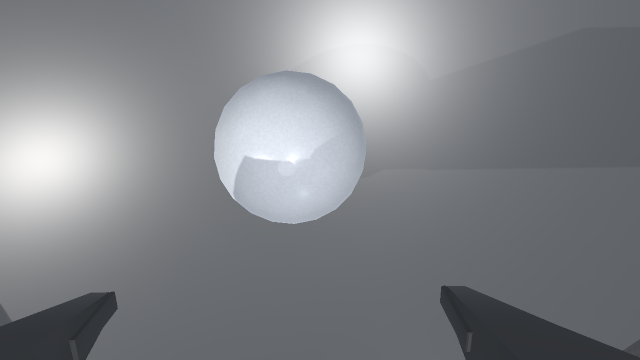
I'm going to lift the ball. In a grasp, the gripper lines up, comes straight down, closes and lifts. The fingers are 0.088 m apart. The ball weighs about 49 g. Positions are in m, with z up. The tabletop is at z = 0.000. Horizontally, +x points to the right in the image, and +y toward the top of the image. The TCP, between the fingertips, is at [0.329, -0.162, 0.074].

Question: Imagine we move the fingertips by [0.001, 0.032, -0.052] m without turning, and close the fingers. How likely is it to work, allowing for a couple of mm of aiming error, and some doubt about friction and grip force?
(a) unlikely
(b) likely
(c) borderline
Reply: b

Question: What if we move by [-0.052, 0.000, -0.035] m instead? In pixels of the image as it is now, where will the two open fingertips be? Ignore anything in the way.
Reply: [14, 243] and [265, 239]

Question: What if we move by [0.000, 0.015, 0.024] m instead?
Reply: [51, 302] and [481, 295]

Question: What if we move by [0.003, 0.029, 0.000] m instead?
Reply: [113, 198] and [463, 192]
